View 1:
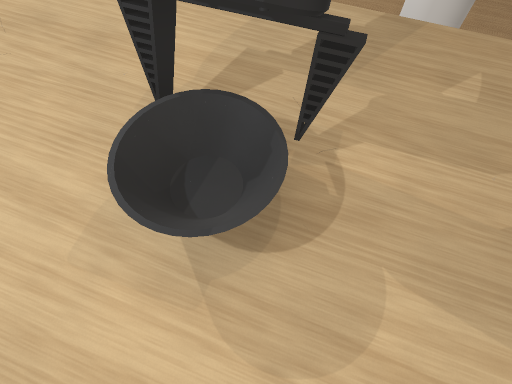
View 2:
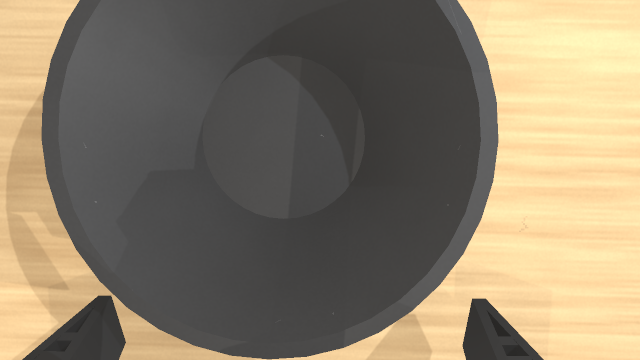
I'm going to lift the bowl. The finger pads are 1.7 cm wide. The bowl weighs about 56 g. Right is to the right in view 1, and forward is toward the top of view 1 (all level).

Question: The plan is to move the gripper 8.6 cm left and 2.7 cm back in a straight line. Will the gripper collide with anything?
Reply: Yes
